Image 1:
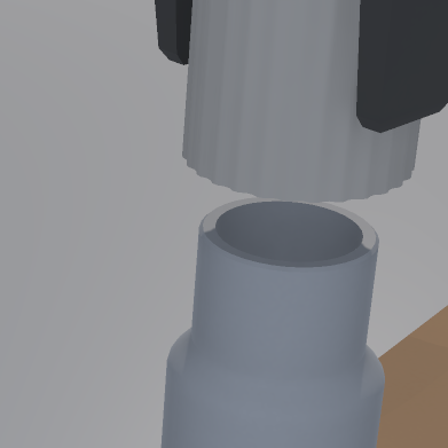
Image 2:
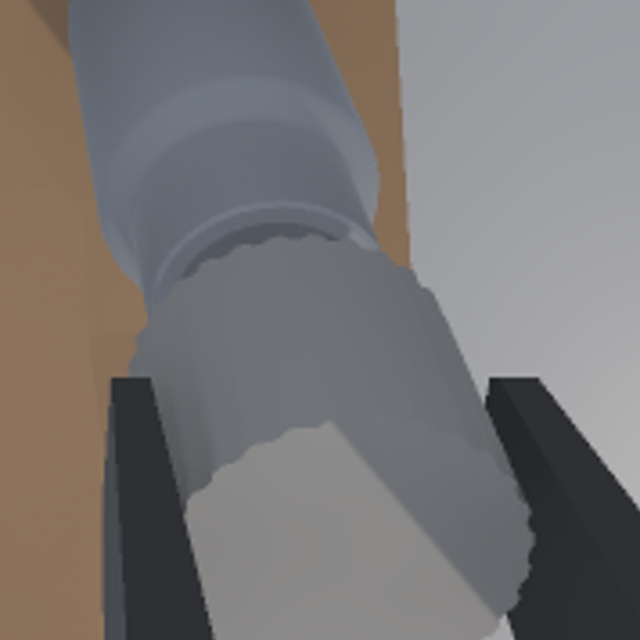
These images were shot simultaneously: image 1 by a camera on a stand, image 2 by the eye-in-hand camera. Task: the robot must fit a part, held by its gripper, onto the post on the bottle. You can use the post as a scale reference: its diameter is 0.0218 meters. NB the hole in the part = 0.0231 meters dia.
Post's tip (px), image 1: (288, 230)
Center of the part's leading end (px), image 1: (296, 157)
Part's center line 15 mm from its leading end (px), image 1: (308, 38)
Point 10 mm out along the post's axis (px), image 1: (296, 155)
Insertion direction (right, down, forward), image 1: [0.01, 0.89, 0.46]
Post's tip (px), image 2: (270, 308)
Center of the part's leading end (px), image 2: (288, 372)
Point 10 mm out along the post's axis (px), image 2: (289, 373)
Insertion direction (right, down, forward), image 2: [0.00, -0.51, 0.86]
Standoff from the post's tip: 9.6 mm
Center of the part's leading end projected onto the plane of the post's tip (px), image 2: (270, 309)
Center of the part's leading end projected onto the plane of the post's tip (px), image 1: (289, 230)

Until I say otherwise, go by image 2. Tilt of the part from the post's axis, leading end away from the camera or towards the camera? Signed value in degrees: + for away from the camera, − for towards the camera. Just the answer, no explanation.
0
